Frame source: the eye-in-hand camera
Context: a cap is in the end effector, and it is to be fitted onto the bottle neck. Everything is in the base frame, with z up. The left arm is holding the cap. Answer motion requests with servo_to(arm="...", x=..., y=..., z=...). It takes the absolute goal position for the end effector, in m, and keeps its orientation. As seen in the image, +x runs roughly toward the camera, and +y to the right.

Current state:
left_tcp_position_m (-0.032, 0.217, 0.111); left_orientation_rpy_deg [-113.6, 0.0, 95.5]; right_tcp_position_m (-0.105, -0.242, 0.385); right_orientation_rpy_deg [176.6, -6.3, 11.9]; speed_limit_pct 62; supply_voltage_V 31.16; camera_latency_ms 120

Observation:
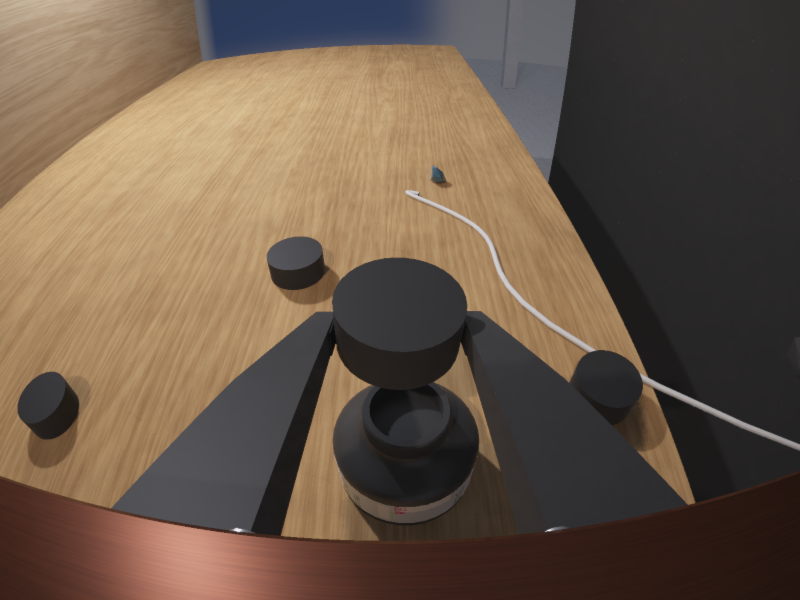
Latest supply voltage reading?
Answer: 31.16 V
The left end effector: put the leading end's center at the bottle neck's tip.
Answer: servo_to(arm="left", x=-0.032, y=0.220, z=0.069)
